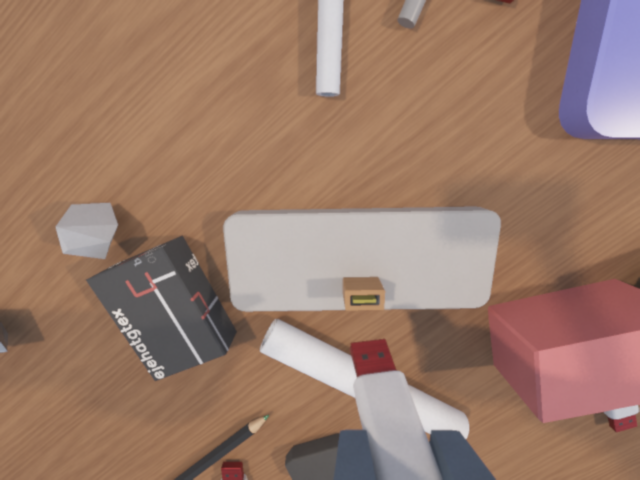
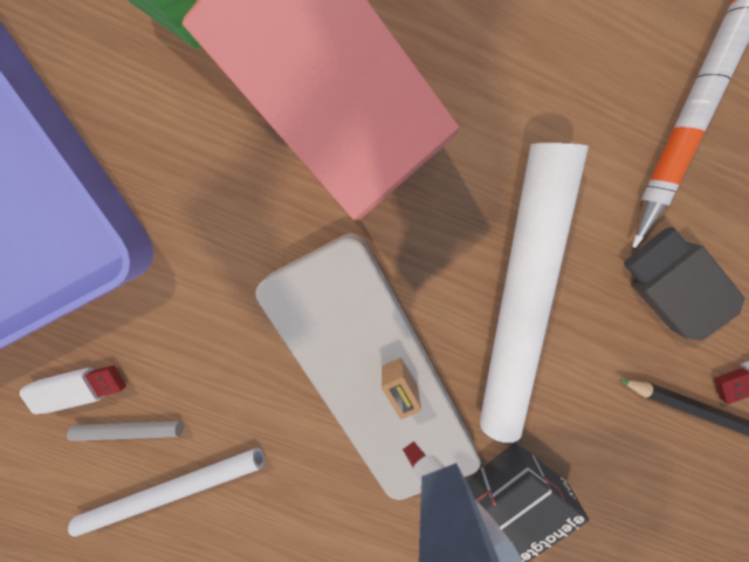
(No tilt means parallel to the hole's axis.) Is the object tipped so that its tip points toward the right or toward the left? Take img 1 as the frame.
Its tip points toward the left.
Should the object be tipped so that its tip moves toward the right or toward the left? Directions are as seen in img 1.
Its tip should move toward the right.
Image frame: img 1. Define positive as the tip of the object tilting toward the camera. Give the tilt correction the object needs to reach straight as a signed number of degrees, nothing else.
-25
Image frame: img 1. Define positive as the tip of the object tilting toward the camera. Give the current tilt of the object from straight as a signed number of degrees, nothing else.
25
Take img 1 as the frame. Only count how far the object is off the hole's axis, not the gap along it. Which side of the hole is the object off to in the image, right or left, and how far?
Left, 3.5 mm
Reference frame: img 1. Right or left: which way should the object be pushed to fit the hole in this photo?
It should be pushed to the right.
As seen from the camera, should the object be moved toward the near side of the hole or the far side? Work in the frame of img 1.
near
